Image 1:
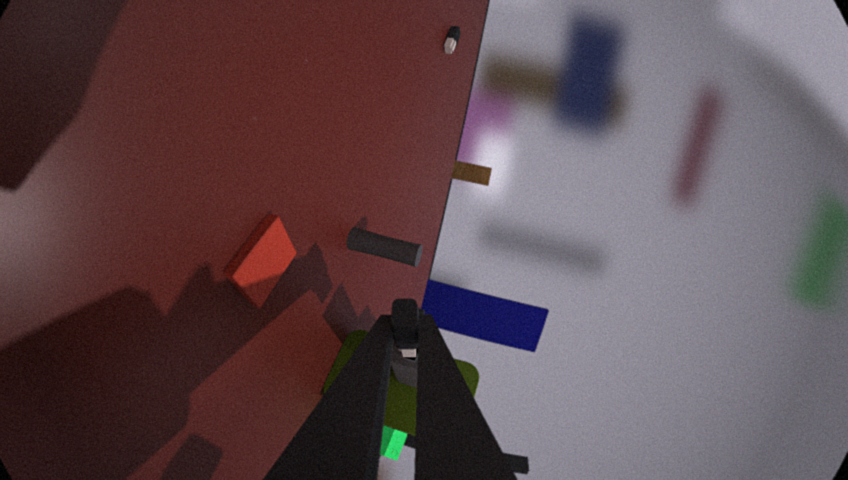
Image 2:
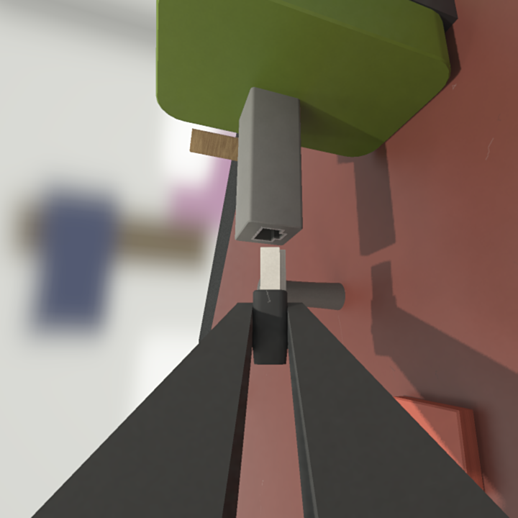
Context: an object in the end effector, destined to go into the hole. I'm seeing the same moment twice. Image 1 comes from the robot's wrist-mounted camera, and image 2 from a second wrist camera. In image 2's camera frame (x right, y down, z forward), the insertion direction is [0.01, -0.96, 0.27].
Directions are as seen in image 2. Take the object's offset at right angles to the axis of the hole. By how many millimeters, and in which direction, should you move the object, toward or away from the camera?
1.0 mm away from the camera
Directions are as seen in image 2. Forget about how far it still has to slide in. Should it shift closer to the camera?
No
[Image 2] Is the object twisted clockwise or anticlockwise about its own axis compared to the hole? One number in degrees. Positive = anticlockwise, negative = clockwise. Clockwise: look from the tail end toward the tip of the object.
18.7
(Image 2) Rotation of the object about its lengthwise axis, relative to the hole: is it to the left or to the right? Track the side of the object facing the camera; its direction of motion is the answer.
left
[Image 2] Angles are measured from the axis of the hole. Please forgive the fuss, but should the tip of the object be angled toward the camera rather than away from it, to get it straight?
No
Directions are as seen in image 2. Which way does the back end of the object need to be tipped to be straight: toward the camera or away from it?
The back end needs to be tipped toward the camera.
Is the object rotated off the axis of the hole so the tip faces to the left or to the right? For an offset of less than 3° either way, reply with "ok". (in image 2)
ok
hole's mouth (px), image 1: (412, 348)
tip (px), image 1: (409, 346)
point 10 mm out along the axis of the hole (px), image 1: (411, 342)
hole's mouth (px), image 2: (267, 234)
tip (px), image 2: (270, 251)
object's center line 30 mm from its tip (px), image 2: (270, 336)
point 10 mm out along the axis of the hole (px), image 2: (267, 260)
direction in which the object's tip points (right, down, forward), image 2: [0.00, -0.97, 0.23]
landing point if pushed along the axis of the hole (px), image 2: (270, 233)
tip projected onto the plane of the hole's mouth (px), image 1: (410, 350)
